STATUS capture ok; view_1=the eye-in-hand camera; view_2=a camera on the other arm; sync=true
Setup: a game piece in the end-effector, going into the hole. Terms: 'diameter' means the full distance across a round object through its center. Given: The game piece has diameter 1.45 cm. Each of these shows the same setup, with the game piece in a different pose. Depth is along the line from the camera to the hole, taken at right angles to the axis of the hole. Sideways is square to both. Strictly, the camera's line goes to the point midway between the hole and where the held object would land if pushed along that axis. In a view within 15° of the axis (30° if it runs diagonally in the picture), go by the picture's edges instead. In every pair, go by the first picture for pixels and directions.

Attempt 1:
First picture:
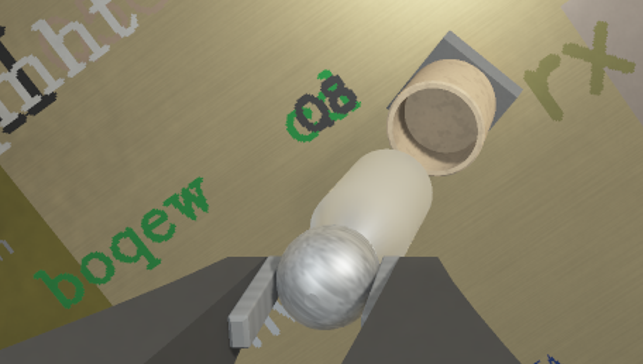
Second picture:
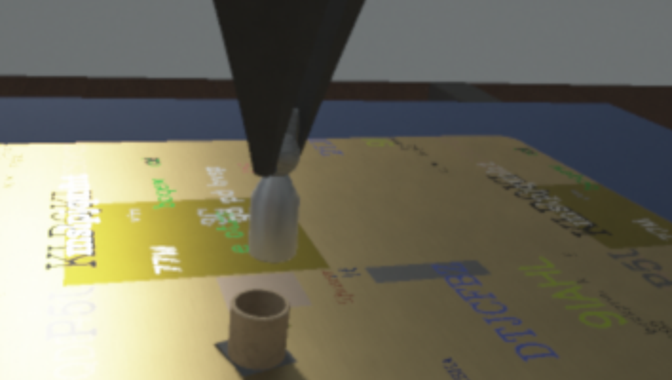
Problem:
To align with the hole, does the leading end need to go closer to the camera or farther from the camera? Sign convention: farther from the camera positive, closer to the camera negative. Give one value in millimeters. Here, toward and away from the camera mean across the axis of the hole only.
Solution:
-5.1
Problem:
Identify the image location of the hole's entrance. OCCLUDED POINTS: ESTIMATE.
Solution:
(434, 129)
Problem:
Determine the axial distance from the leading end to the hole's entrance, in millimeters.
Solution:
21.0 mm

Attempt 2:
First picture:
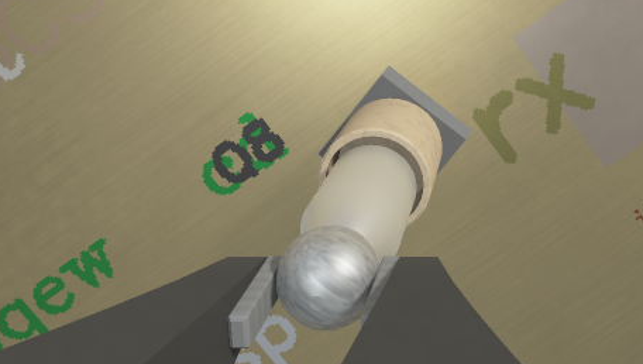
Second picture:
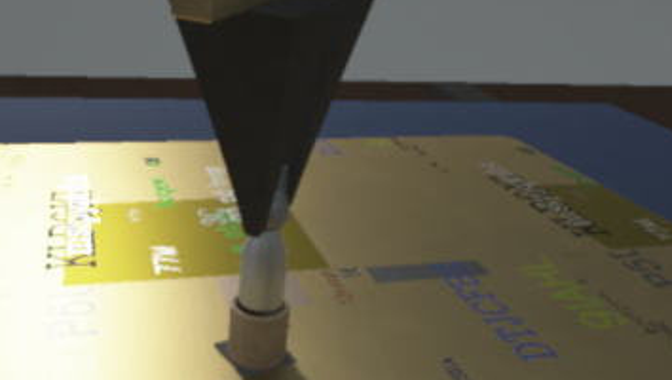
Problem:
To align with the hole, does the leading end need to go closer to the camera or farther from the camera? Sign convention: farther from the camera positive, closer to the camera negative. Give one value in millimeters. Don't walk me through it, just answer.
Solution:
0.0
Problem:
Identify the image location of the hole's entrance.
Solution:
(374, 183)
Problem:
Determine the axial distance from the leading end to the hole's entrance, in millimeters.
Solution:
1.1 mm

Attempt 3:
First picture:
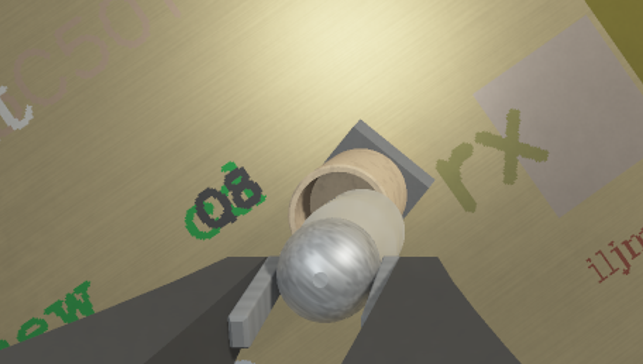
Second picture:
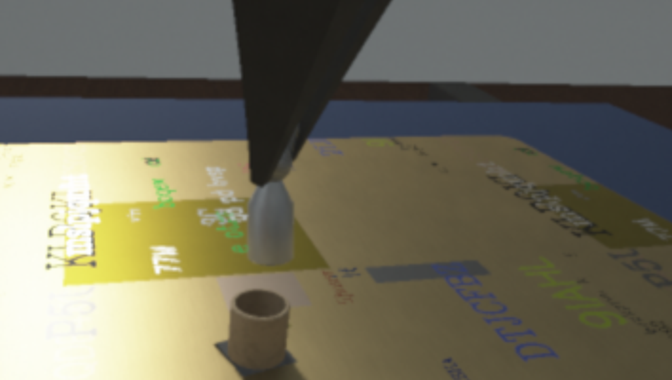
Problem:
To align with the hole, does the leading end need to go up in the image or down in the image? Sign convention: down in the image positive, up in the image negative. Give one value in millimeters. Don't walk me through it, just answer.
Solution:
+0.5
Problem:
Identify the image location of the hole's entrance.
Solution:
(339, 216)
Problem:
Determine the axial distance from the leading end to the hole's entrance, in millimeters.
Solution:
13.1 mm
